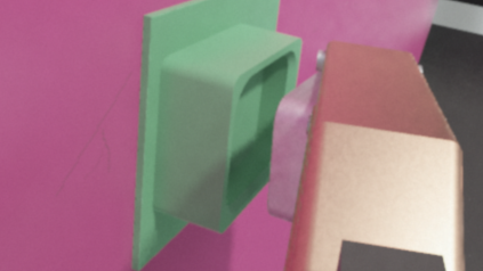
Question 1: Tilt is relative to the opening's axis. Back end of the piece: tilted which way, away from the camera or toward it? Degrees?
Toward the camera, 3.8°
